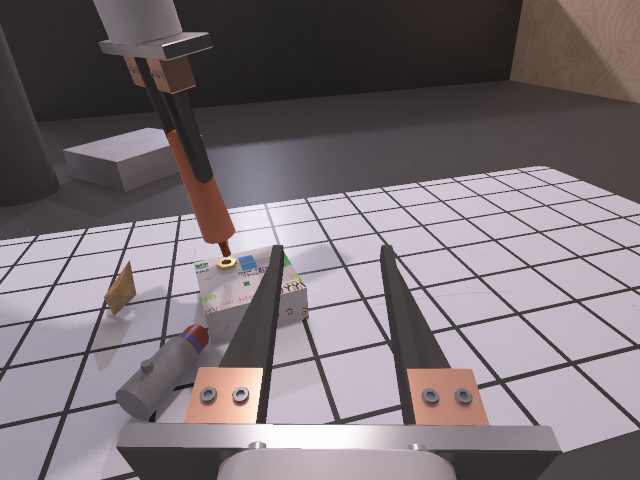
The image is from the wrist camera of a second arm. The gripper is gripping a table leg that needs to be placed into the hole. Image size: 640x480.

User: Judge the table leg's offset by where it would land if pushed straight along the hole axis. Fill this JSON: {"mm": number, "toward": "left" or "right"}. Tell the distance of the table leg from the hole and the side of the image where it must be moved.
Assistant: {"mm": 1.4, "toward": "left"}

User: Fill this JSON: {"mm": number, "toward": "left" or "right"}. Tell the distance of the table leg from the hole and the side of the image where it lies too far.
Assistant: {"mm": 1.4, "toward": "right"}

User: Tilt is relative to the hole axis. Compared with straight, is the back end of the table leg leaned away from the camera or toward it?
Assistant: Toward the camera

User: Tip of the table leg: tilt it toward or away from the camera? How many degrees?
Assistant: Toward, 4.3°

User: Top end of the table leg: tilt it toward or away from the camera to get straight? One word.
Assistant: away

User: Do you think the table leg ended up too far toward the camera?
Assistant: Yes

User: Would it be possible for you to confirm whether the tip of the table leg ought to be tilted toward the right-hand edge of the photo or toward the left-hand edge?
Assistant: It ought to be tilted toward the left-hand edge.

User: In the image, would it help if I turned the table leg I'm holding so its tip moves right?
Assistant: No
